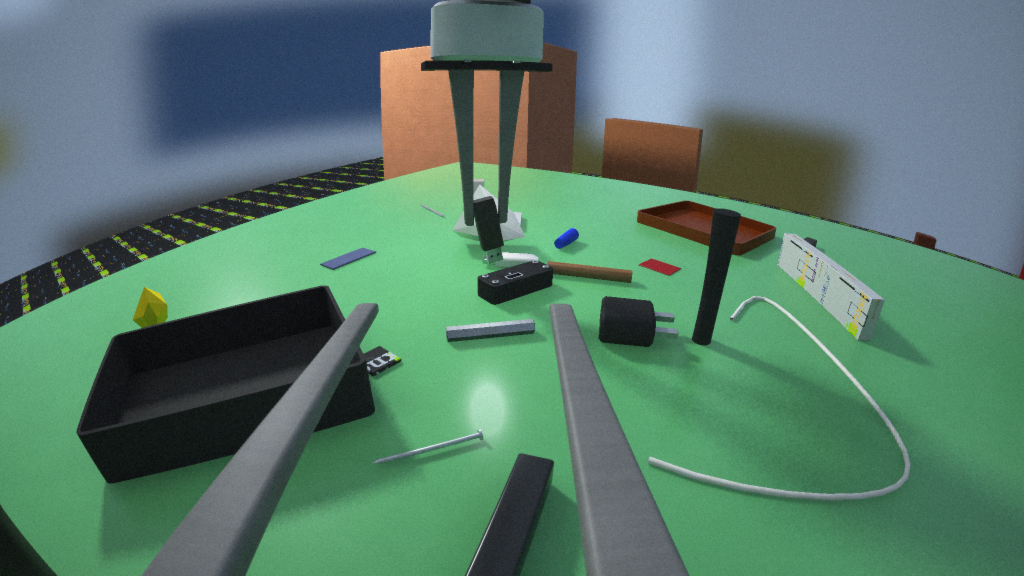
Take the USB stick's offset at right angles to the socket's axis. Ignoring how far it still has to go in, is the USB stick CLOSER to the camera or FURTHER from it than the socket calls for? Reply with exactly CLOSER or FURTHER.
FURTHER
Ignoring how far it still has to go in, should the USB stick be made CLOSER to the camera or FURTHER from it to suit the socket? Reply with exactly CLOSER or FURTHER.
CLOSER
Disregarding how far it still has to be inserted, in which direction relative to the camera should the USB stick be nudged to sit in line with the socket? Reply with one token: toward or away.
toward
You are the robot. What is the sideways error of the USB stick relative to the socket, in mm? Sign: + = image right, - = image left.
-14.3 mm
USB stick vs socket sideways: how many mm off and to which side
14.3 mm, left
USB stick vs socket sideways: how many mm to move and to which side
14.3 mm, right
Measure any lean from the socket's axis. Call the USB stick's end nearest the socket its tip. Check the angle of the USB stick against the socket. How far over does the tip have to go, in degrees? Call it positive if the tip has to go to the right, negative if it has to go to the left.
-11°
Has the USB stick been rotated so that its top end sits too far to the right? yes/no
no
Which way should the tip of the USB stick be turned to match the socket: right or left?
Left
